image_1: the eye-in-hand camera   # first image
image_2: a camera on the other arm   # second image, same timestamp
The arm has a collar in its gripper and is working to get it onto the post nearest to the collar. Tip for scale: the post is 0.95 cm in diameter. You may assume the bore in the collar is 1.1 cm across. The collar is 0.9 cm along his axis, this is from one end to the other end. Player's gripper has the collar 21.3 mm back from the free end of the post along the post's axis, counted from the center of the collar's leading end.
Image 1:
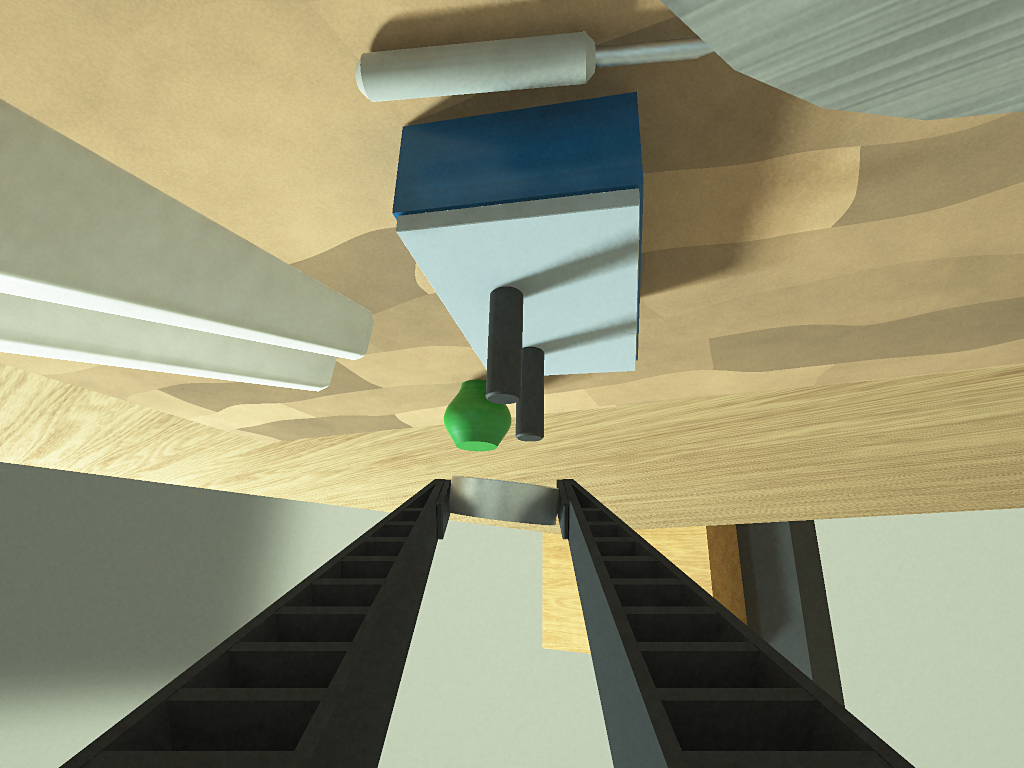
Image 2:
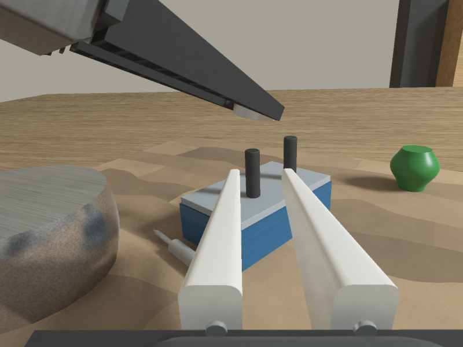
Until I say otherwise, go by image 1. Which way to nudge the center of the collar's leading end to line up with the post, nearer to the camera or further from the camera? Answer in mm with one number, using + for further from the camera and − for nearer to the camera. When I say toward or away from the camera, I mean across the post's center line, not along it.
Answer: -3.7
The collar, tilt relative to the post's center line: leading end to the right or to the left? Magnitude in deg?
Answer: Right, 5.3°
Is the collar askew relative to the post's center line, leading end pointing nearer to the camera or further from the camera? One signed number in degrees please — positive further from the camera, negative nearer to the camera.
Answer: -8.8
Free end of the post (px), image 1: (503, 399)
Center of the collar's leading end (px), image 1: (505, 482)
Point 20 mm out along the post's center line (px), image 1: (501, 474)
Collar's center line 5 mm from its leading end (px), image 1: (503, 501)
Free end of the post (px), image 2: (252, 150)
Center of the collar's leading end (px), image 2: (255, 115)
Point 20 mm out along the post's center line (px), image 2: (251, 119)
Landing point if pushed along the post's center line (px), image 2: (255, 148)
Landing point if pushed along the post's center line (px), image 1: (508, 403)
